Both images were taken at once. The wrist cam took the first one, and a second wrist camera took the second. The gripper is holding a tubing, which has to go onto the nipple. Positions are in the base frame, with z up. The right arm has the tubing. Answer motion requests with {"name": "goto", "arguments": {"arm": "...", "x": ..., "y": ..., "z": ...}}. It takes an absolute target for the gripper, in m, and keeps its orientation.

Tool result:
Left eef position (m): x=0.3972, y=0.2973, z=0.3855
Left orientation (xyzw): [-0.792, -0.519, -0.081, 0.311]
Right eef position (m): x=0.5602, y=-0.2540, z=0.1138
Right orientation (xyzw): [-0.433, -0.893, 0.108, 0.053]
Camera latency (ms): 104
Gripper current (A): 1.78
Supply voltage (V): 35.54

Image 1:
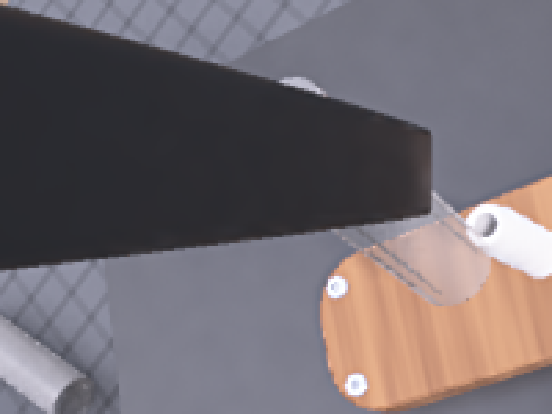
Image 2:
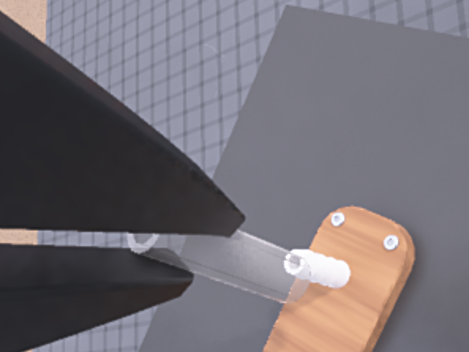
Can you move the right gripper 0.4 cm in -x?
{"name": "goto", "arguments": {"arm": "right", "x": 0.5562, "y": -0.2540, "z": 0.1138}}
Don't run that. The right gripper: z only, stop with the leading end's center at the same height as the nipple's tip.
{"name": "goto", "arguments": {"arm": "right", "x": 0.5602, "y": -0.2540, "z": 0.1048}}
